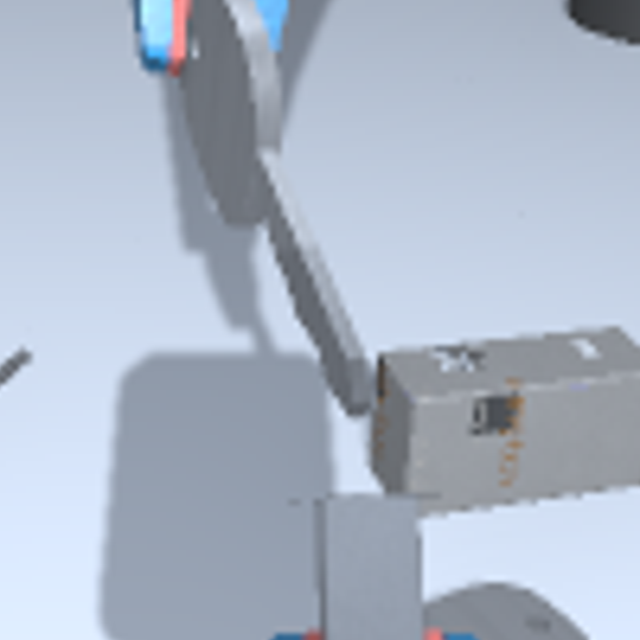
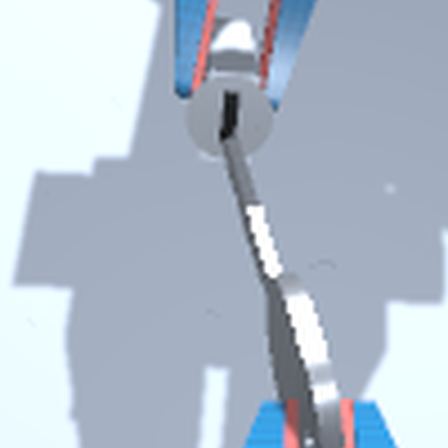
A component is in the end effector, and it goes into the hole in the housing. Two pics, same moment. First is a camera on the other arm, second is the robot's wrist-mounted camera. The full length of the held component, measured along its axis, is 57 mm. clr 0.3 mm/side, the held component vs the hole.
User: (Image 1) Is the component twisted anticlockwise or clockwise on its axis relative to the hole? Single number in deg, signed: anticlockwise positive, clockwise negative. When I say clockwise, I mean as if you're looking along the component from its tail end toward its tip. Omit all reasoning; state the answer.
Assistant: 11
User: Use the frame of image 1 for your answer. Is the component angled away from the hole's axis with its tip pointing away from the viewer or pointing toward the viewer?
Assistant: Toward
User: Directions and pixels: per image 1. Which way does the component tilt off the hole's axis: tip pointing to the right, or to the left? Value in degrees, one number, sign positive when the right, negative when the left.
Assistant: 18
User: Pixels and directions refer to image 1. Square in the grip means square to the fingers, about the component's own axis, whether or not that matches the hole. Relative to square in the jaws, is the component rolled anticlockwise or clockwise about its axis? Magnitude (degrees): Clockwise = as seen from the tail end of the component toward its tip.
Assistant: Clockwise, 3 degrees
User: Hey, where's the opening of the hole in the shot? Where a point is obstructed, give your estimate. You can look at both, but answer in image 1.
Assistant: (364, 497)
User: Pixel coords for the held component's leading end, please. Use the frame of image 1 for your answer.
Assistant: (360, 410)
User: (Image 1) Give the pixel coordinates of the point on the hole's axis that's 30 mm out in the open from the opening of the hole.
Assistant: (352, 176)
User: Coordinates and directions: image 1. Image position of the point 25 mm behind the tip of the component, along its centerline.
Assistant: (279, 217)
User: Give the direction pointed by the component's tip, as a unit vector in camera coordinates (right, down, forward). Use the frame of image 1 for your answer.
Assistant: [0.33, 0.75, -0.57]
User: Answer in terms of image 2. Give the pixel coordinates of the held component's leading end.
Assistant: (228, 143)
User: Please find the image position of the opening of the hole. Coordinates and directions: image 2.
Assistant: (229, 117)
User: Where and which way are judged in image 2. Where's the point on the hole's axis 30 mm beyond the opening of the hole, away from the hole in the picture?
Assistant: (234, 169)
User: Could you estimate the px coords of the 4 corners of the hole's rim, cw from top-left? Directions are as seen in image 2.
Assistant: (225, 90), (240, 91), (234, 144), (218, 143)
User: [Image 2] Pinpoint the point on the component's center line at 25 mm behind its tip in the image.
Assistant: (267, 270)
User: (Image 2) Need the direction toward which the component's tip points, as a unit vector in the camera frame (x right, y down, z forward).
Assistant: [-0.29, -0.71, 0.65]
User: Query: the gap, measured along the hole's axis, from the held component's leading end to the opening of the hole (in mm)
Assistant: 8.1 mm
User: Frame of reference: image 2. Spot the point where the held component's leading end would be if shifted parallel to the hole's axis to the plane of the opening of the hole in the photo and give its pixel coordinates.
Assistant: (227, 130)
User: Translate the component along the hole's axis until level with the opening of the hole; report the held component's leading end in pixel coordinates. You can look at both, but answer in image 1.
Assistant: (364, 497)
